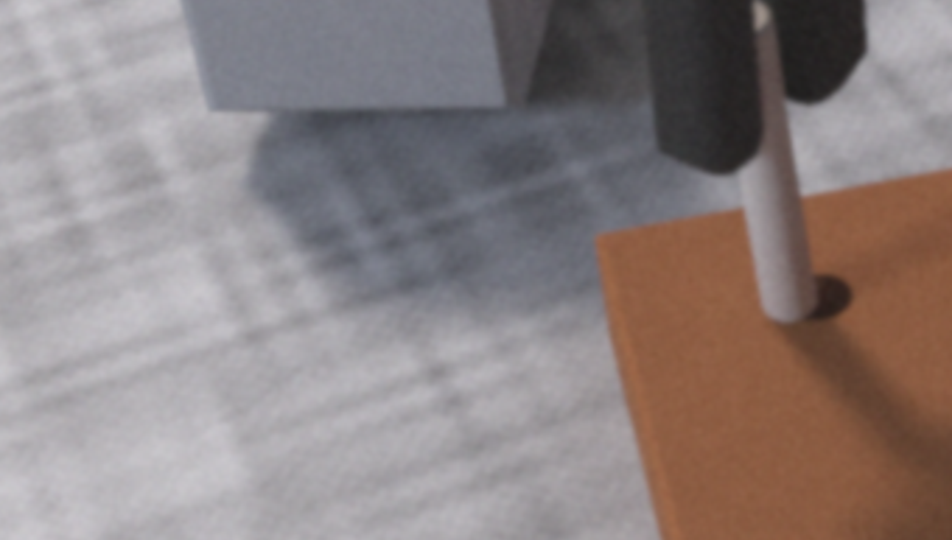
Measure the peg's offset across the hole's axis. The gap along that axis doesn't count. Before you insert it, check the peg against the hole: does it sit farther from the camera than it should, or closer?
Closer
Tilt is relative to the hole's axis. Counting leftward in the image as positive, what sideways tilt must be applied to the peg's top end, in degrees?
-2.9°
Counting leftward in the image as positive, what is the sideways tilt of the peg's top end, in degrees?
2.9°
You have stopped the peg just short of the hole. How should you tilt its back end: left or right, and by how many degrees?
Right, 2.9°
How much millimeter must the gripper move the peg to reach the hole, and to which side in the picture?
2.0 mm to the right
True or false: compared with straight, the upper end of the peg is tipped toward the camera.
True
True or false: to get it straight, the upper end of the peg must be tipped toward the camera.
False
